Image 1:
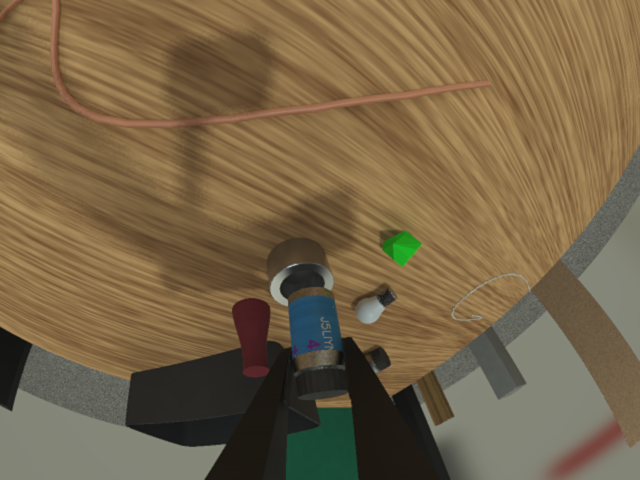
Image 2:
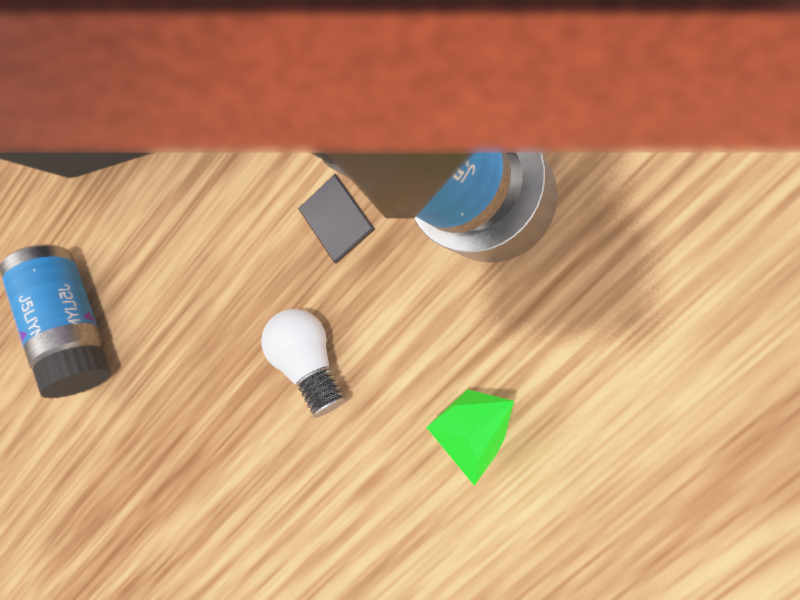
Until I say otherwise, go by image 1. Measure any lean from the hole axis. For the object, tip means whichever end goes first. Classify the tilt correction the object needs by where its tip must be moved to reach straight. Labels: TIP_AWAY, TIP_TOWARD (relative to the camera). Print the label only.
TIP_AWAY
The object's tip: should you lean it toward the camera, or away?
away
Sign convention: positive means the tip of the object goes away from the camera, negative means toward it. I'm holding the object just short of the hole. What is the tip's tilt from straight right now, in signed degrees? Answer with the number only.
-9
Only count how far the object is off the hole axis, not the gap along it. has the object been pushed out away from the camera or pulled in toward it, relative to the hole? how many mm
pulled in toward the camera, 1 mm
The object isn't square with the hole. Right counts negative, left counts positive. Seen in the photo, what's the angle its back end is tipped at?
6°
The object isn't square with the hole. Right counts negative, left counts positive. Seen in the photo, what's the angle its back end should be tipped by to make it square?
-6°
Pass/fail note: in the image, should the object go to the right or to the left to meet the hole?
To the left
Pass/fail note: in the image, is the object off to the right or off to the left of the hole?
Off to the right
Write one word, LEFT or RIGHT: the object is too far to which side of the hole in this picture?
RIGHT
